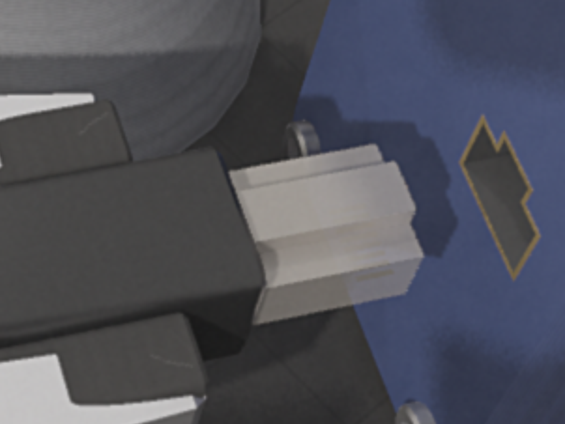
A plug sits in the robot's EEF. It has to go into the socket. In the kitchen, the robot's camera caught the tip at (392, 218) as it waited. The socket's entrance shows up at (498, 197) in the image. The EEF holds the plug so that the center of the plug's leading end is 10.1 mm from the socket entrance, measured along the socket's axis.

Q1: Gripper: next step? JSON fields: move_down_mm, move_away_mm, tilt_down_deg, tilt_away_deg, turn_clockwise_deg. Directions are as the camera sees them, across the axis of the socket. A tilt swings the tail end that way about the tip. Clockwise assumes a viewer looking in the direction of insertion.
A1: {"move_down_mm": 0.0, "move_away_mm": 0.1, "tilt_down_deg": 0, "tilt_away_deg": 0, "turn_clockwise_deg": 0}

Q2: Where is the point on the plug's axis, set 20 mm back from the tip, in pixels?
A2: (175, 261)

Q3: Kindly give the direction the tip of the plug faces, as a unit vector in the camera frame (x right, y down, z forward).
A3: [0.97, -0.18, 0.19]

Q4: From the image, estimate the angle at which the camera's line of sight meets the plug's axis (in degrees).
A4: 68

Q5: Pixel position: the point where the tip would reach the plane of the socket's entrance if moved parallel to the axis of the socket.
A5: (498, 197)
